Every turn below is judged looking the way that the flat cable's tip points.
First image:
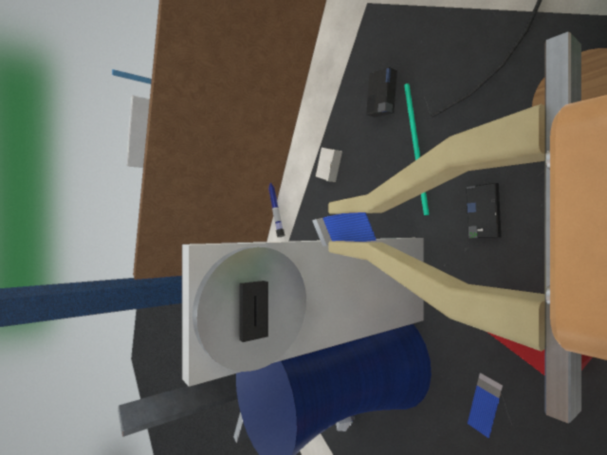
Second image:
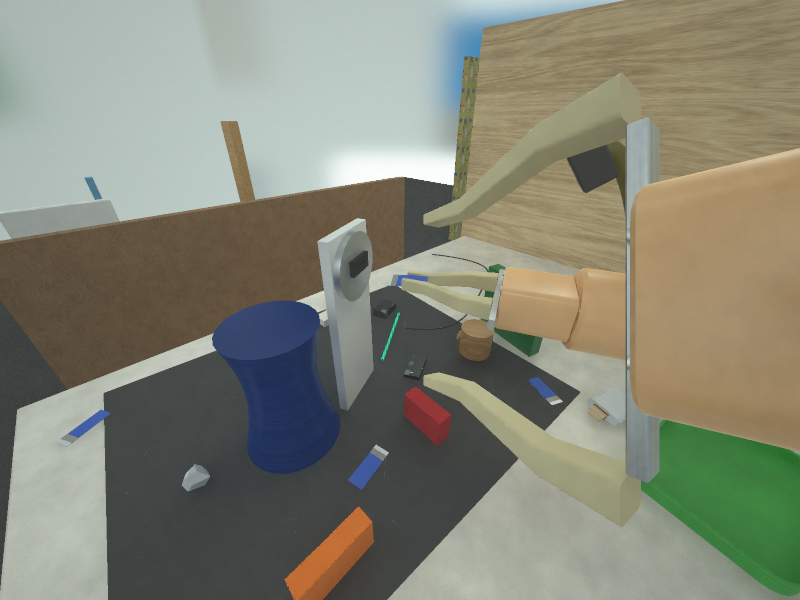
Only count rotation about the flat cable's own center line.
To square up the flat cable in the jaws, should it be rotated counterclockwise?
no
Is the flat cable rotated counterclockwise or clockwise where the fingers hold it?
counterclockwise
